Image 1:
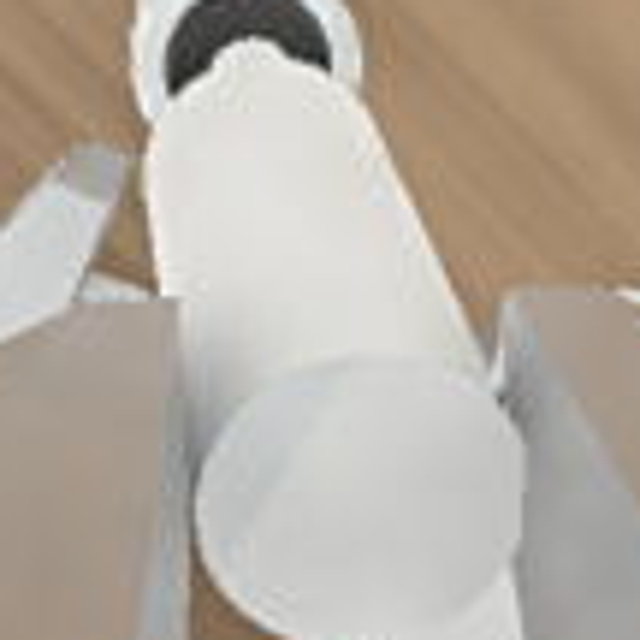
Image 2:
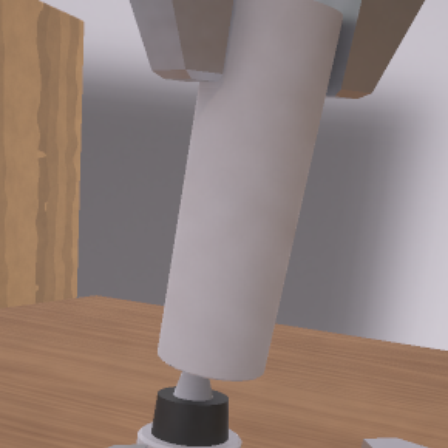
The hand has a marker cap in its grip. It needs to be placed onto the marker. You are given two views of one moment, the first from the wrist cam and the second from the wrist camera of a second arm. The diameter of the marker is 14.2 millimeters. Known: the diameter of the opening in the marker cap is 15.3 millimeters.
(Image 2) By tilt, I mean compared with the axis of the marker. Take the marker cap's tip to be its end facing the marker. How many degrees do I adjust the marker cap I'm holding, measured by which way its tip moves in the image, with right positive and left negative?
5°

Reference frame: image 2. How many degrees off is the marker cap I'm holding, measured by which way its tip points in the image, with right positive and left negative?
-5°

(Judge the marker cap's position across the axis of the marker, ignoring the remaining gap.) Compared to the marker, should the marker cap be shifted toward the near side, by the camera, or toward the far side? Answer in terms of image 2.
Toward the far side, 4.8 mm.

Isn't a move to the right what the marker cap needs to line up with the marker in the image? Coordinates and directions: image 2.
No

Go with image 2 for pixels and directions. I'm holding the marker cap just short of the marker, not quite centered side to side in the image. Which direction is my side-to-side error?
Rightward.

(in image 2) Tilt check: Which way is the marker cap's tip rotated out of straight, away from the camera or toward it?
The tip is rotated 5° away from the camera.

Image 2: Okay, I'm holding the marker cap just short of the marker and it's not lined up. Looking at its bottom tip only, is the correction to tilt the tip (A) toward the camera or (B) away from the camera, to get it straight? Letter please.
A
